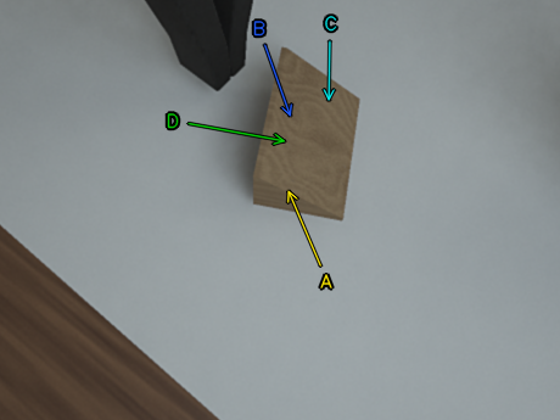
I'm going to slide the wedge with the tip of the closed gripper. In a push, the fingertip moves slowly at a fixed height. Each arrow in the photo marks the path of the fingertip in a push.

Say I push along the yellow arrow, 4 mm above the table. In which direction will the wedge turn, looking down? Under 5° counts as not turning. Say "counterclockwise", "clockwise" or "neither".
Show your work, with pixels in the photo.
The push goes from (320, 265) to (288, 191).
In the photo, it goes mostly up.
The center of mass is at (299, 137). Projected to the push's height, it's at (297, 144).
The push's line passes left of the center of mass.
Pushing up, left of the center of mass, turns it clockwise.
Answer: clockwise
